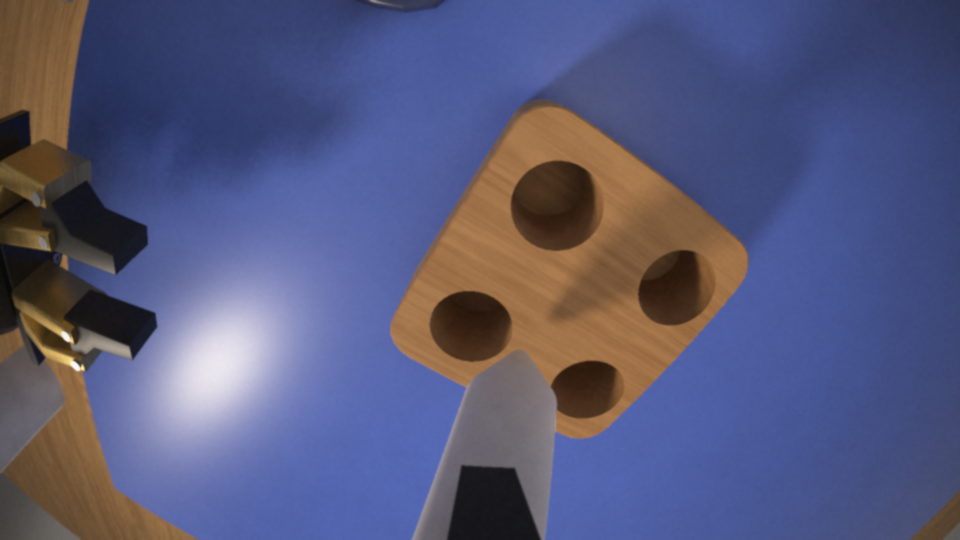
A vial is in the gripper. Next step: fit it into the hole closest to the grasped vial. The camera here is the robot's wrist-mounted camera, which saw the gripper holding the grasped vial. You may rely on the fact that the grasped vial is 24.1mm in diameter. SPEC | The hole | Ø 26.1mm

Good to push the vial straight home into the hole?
No. Tilt the vial's tail end 7 degrees right, pivoting on its tip. Move the vial 15.5 mm left and 2.9 mm to the near side. Then push it straight in.

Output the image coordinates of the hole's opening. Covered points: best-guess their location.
[470, 328]

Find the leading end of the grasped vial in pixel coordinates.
[519, 358]

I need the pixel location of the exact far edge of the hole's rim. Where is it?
[469, 361]

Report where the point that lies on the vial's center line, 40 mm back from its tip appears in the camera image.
[499, 455]

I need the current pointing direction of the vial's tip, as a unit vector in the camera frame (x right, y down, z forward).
[0.19, -0.39, 0.90]

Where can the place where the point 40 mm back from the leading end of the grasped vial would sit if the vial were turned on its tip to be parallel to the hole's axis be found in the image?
[520, 459]

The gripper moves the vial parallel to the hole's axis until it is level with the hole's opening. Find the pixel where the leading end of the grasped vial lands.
[519, 339]
